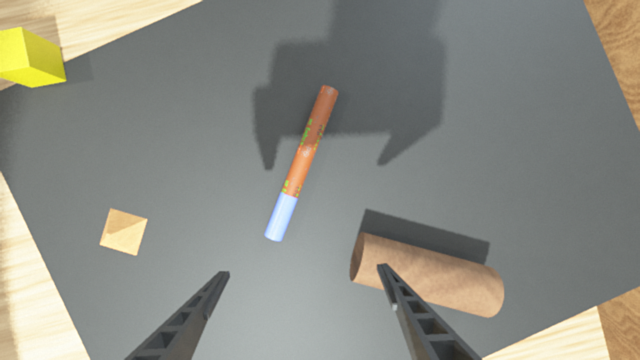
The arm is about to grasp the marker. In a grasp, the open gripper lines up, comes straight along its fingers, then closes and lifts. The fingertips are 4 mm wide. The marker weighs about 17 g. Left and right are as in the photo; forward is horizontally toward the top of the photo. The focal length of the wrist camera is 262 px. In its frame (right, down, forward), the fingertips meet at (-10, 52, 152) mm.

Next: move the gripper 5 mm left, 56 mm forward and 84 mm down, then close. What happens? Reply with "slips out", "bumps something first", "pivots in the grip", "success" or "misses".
success

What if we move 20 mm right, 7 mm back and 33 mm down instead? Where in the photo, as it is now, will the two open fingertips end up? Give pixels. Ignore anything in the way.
(273, 265) and (393, 260)

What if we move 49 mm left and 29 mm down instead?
(172, 258) and (296, 252)

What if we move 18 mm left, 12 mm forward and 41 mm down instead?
(224, 236) and (339, 231)
